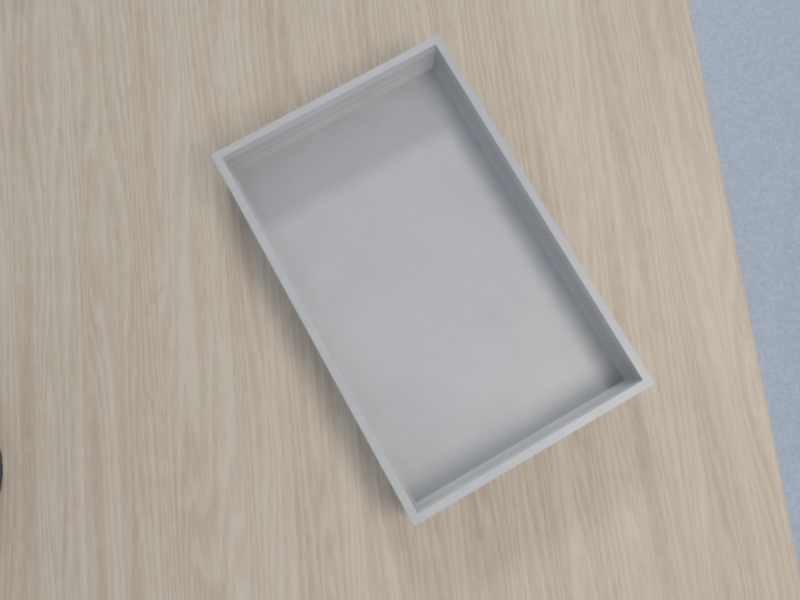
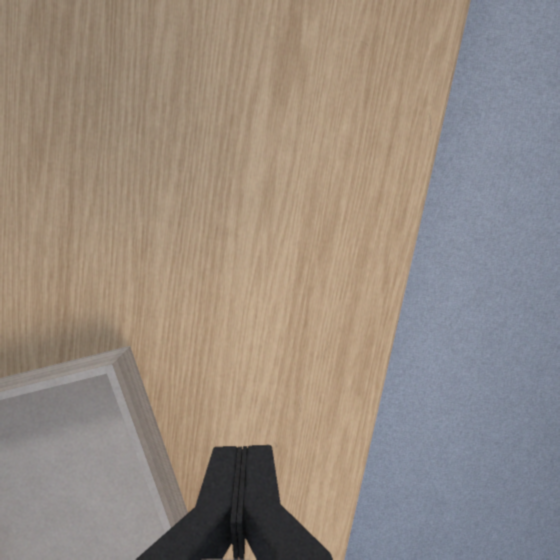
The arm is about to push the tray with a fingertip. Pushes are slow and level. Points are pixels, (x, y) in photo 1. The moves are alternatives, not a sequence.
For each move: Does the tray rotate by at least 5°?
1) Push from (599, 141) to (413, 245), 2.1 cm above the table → Yes.
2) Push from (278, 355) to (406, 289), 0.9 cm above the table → No.
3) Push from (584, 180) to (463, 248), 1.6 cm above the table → No.
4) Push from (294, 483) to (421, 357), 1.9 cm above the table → Yes.
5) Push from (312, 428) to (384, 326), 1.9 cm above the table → No.
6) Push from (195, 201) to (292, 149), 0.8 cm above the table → Yes.
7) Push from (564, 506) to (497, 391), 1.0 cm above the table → No.
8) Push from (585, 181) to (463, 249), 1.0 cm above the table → No.
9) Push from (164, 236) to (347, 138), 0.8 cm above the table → Yes.
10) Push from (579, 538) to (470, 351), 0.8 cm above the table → No.
